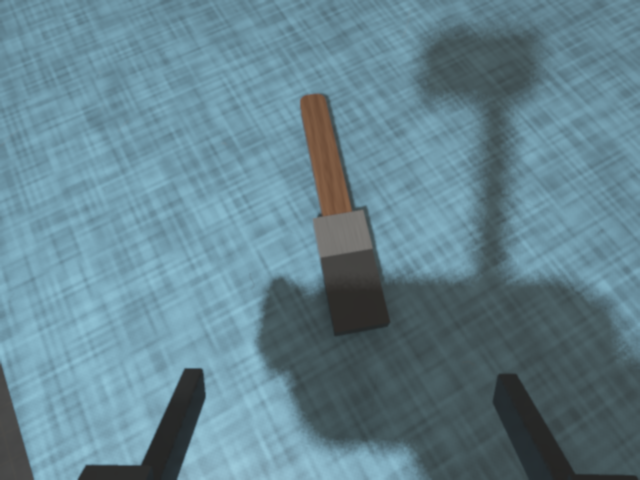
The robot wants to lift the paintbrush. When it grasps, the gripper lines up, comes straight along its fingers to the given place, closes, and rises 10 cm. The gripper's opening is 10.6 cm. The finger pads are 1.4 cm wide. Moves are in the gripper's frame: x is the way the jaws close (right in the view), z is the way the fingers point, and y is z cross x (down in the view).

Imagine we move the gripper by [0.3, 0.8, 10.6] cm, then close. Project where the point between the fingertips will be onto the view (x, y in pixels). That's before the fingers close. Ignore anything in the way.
[346, 274]

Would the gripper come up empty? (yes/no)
no
